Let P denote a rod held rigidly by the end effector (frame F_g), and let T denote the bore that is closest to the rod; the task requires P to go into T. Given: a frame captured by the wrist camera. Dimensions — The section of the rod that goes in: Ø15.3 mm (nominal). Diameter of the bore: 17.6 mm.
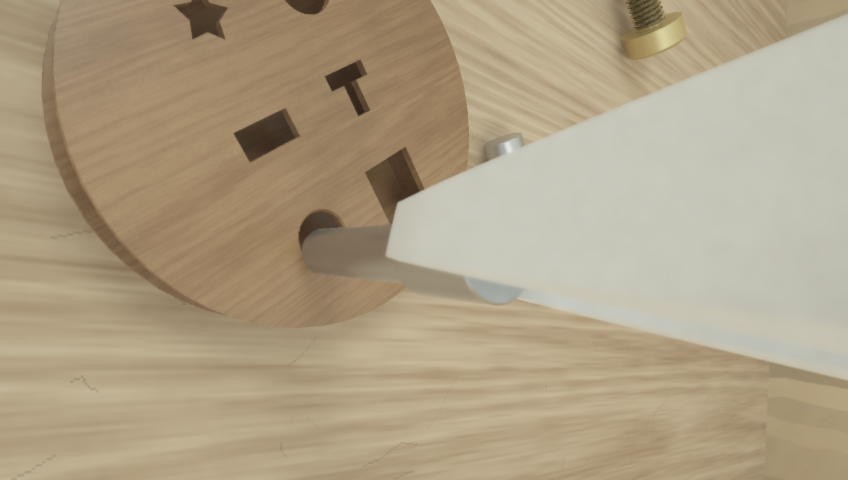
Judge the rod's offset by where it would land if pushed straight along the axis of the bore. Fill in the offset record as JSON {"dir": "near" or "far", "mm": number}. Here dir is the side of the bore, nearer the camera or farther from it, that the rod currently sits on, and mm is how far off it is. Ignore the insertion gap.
{"dir": "near", "mm": 1.8}
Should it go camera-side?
No.
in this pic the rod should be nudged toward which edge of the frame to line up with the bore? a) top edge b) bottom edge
a
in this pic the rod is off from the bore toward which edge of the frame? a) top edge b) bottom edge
b
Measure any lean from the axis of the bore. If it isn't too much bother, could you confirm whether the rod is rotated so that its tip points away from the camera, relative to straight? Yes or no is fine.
Yes
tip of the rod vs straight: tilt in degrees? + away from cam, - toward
+6°
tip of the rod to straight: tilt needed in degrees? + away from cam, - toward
-6°
